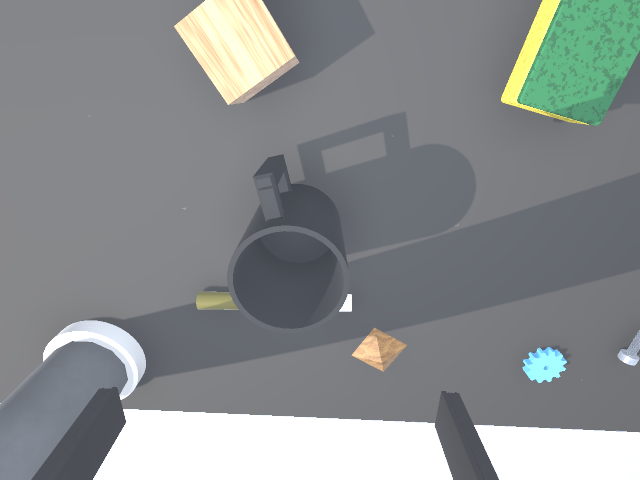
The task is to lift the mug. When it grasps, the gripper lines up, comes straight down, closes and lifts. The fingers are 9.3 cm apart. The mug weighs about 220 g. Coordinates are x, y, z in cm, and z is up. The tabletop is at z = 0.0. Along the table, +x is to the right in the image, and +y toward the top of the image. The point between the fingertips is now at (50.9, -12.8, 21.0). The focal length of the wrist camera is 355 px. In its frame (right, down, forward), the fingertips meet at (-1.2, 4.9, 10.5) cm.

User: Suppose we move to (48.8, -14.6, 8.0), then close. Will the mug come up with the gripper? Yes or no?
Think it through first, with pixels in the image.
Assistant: Open fingertips: (198, 263) and (340, 265)
Their height above the table: 8.0 cm
Way in: a finger hits the mug at (343, 269).
Answer: No

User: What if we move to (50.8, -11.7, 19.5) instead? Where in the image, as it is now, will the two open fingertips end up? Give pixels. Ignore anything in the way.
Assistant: (136, 341) and (424, 345)

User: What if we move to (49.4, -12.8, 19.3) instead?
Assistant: (106, 362) and (380, 366)

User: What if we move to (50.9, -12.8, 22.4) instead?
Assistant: (95, 447) and (453, 451)

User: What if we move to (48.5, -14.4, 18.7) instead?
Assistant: (99, 385) and (348, 388)

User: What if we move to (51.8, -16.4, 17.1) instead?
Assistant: (207, 392) and (420, 395)

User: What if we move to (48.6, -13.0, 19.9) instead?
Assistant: (70, 380) and (356, 384)
